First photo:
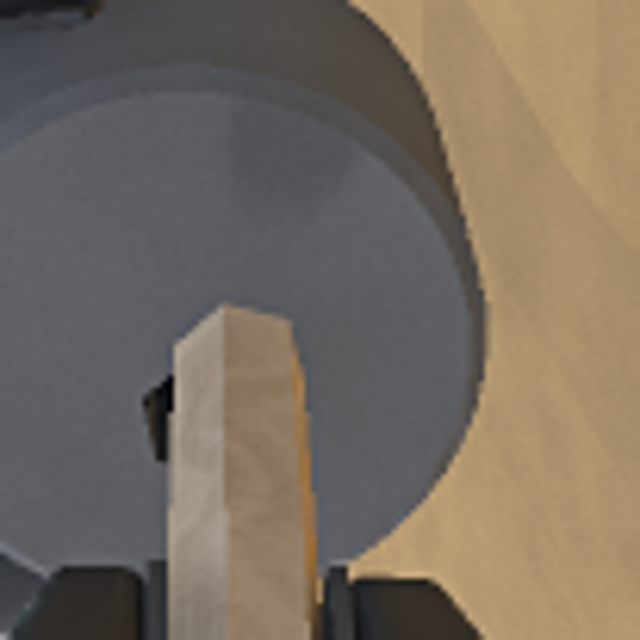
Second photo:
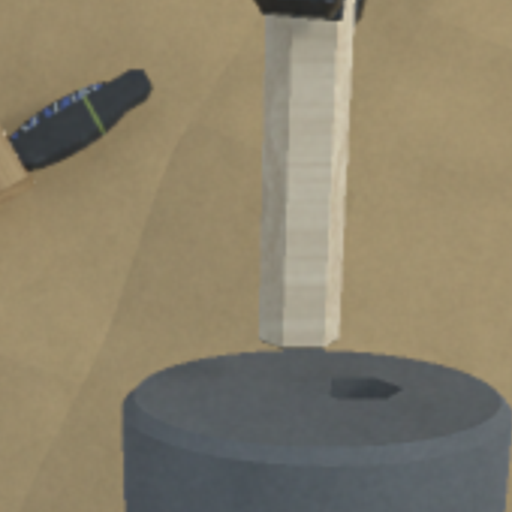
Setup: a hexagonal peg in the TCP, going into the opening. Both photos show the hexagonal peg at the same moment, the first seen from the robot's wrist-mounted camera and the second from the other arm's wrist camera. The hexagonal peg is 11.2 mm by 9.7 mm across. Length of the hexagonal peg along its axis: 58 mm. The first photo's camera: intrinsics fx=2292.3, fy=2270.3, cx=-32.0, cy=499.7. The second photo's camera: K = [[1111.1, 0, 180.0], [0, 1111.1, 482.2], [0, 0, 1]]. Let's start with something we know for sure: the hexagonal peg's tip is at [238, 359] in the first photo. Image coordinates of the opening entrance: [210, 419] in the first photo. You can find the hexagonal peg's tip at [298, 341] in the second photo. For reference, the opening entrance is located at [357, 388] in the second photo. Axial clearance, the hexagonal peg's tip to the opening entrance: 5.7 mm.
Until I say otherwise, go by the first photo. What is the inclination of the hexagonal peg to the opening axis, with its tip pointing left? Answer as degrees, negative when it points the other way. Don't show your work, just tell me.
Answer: -1
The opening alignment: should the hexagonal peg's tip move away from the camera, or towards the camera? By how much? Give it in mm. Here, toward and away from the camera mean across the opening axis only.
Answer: 8.5 mm away
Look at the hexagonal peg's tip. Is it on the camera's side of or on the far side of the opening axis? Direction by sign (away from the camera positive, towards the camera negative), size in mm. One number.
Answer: -8.5
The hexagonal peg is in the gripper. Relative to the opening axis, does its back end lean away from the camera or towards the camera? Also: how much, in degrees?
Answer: 1° away
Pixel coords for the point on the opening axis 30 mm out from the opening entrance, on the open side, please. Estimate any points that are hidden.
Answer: [213, 593]
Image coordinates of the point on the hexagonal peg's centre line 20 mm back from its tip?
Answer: [241, 472]
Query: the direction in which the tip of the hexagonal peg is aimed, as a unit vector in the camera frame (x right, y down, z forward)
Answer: [0.09, -0.49, 0.87]
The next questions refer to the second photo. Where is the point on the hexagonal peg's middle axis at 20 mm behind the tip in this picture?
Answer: [303, 194]
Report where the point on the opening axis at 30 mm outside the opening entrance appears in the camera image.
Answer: [367, 162]
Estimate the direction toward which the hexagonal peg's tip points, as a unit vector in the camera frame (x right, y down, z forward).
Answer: [0.00, 0.94, 0.35]
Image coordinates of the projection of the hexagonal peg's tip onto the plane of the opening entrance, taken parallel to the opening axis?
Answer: [297, 381]
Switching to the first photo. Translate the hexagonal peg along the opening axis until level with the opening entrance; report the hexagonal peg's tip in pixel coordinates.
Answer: [237, 331]
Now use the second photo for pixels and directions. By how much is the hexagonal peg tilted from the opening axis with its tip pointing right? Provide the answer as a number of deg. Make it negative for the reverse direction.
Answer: -1
